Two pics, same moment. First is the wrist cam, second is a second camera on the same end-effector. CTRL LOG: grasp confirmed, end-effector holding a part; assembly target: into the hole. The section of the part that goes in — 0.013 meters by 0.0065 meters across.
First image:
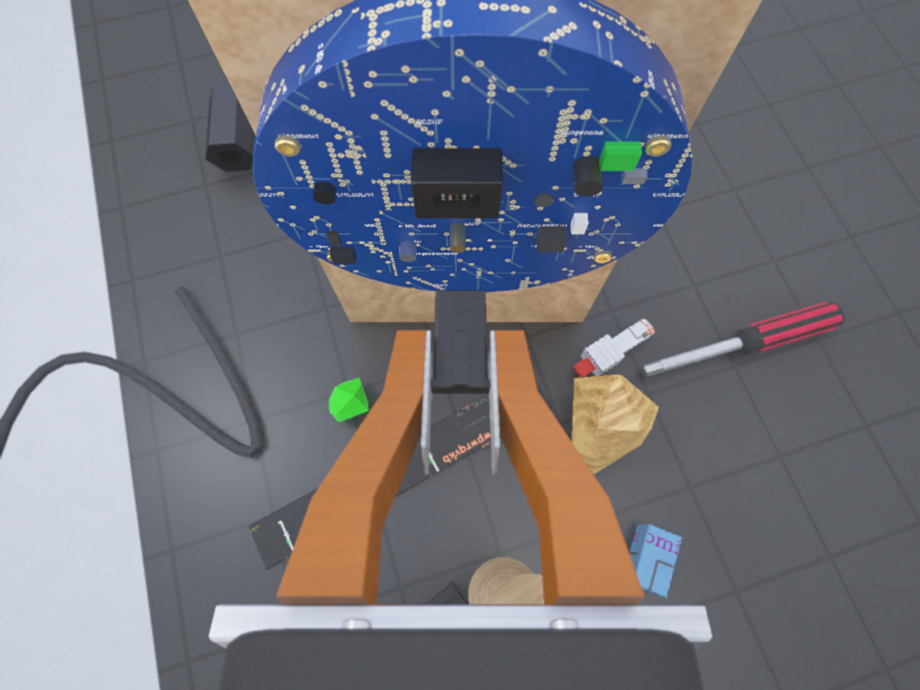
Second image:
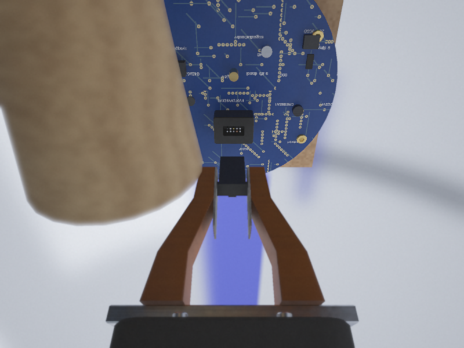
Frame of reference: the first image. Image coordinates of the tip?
(460, 294)

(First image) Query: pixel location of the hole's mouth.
(457, 202)

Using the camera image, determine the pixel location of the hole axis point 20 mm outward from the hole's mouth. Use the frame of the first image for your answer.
(457, 265)

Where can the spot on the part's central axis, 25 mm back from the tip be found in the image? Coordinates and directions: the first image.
(460, 388)

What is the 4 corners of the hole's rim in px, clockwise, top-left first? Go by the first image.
(433, 195), (481, 195), (480, 208), (434, 208)

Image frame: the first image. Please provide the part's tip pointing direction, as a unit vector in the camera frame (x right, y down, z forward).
[0.00, -0.94, 0.33]

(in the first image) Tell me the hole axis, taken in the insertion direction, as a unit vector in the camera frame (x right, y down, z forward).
[0.00, -0.94, 0.33]

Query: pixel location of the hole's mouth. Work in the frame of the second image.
(233, 131)

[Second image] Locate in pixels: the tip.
(232, 161)

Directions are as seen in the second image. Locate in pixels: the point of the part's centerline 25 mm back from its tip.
(232, 189)

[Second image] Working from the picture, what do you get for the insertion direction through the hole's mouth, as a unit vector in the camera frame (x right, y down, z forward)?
[0.00, -0.57, 0.82]

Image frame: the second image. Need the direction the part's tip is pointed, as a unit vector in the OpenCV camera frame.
[0.00, -0.57, 0.82]

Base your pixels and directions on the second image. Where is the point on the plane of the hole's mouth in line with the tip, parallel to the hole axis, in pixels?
(232, 135)

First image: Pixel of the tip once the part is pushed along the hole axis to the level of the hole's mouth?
(460, 195)

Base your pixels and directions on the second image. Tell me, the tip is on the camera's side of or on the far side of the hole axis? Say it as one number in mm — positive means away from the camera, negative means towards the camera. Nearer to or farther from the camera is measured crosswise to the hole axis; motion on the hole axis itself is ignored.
3.0

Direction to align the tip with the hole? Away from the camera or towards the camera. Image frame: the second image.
Towards

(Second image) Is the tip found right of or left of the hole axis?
Left

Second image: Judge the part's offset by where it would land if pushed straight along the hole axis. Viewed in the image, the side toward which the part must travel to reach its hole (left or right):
Right

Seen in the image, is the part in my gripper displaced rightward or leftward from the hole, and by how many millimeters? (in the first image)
Rightward, 0.9 mm

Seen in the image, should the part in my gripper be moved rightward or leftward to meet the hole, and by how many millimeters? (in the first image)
Leftward, 0.9 mm
